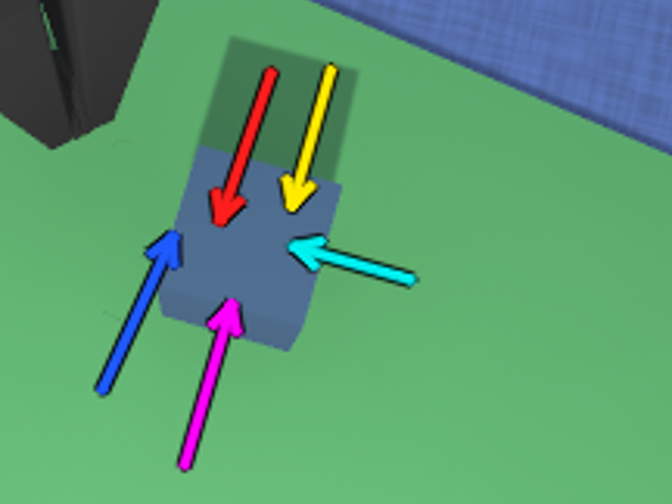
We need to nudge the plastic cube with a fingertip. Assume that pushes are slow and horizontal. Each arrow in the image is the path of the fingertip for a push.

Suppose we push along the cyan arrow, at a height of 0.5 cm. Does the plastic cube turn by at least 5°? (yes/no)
yes

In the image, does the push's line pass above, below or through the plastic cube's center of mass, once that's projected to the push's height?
Above it

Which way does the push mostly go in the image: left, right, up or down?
left

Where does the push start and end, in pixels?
From [411, 279] to [294, 246]
